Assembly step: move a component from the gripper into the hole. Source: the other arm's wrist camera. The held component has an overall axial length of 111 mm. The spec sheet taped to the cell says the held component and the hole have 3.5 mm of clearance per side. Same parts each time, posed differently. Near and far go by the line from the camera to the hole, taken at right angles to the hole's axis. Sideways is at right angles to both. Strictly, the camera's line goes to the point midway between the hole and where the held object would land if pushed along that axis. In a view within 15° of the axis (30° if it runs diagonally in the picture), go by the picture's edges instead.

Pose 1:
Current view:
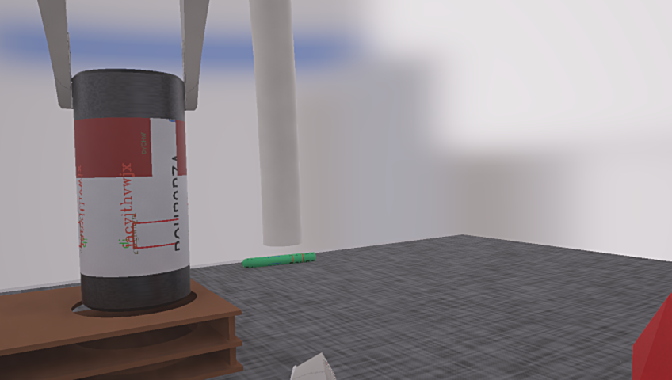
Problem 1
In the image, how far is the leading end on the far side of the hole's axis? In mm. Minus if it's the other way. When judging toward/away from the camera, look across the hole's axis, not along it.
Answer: 2.9

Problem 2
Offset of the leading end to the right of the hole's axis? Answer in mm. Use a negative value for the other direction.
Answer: 0.7

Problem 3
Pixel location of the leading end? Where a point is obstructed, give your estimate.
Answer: [138, 298]

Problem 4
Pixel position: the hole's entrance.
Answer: [136, 300]

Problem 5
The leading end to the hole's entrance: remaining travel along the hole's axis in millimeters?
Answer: 0.3 mm

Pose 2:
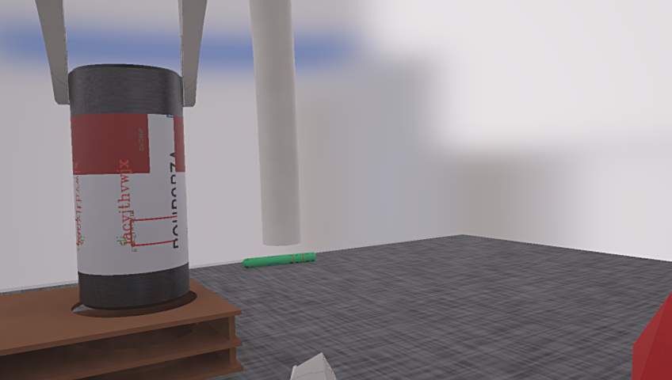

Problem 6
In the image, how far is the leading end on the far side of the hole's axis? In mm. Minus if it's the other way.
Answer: 0.0

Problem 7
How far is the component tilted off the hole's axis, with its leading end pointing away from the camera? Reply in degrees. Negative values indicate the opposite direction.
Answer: 0

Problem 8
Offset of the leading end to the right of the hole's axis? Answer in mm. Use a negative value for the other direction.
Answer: 0.0

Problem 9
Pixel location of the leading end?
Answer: [136, 297]

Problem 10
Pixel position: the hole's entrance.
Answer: [136, 300]

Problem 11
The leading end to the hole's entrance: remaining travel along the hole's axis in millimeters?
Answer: 1.8 mm

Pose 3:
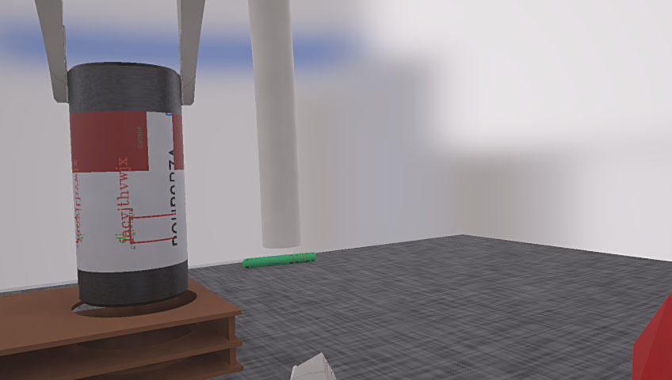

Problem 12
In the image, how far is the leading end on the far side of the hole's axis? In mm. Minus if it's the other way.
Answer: 1.3

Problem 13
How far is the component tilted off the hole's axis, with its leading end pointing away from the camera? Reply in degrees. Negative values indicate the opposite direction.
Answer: 0

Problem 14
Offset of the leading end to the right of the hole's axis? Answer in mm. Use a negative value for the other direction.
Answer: -0.3

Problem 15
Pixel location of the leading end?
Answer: [135, 294]

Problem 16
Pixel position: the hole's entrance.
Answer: [136, 300]

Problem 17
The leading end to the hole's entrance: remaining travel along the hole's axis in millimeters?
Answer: 2.9 mm

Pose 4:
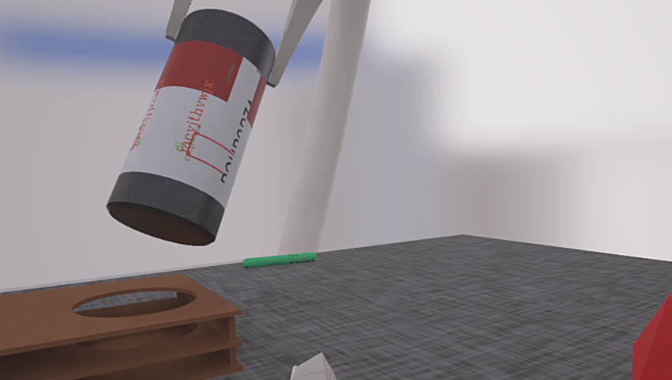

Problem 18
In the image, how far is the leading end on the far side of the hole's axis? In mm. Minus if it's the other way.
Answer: -19.5

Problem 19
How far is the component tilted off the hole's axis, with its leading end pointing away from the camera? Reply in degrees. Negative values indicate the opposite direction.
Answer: -19

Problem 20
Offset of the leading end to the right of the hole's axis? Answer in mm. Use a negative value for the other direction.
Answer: 12.2

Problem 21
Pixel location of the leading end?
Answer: [160, 228]

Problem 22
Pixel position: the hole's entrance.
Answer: [136, 300]

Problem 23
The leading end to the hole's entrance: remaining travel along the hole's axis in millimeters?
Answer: 37.8 mm

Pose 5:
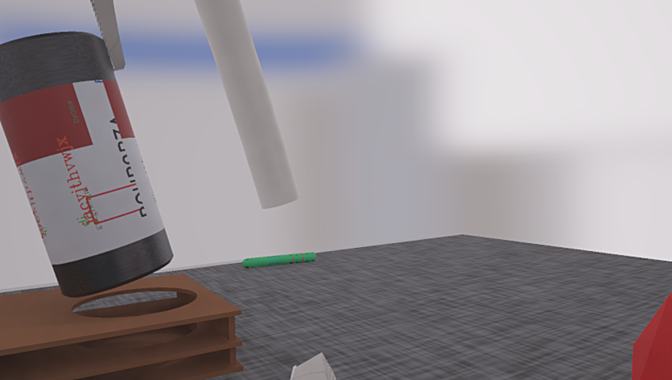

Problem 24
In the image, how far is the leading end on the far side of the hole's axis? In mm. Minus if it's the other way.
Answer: -8.3

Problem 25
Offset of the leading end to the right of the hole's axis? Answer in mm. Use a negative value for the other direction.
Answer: -6.6

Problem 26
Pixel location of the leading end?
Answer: [121, 277]

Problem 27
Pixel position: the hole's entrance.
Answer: [136, 300]

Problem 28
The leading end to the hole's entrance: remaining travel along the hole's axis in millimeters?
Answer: 14.2 mm

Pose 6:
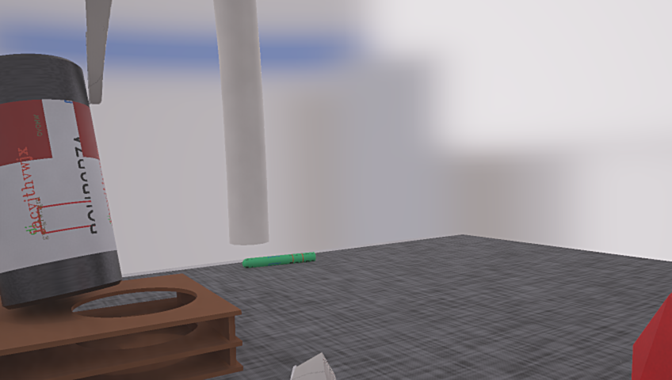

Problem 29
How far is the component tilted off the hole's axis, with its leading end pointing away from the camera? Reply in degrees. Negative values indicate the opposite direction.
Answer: -10

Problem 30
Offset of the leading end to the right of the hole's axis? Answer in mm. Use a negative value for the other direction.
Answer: -31.4

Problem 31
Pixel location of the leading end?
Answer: [65, 296]

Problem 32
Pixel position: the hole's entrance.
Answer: [136, 300]

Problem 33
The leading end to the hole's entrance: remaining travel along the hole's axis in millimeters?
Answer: 6.1 mm

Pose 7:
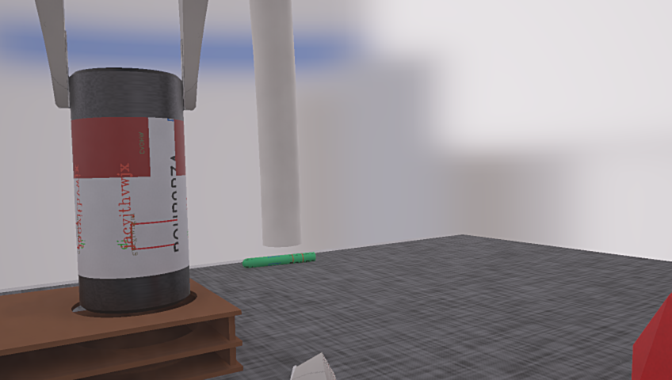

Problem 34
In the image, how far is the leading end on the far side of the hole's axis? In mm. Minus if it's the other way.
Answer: -0.2

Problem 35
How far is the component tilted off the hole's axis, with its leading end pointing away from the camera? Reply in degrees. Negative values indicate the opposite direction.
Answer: 0

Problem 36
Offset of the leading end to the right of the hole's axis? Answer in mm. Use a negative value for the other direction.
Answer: 0.2

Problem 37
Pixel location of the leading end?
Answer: [137, 300]

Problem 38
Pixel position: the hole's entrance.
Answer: [136, 300]

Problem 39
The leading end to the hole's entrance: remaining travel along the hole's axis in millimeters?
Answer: 0.2 mm

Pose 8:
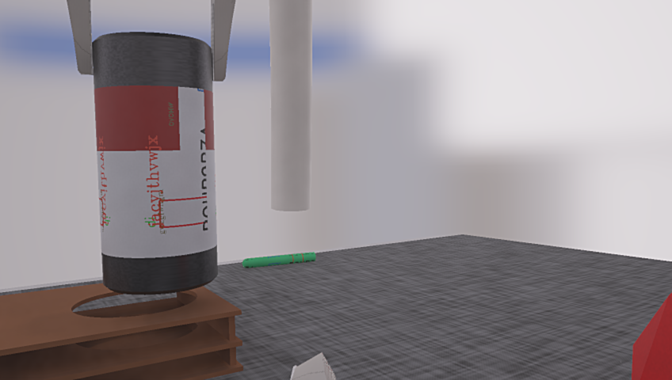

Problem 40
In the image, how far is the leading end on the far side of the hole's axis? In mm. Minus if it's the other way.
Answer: -17.6

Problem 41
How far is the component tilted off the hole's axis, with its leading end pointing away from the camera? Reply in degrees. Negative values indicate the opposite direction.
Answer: 2

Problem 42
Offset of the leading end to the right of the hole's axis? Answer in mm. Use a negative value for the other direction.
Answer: 12.1

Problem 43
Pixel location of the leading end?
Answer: [162, 281]

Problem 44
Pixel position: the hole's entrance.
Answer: [136, 300]

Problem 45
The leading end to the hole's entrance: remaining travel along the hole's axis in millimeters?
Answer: 12.3 mm
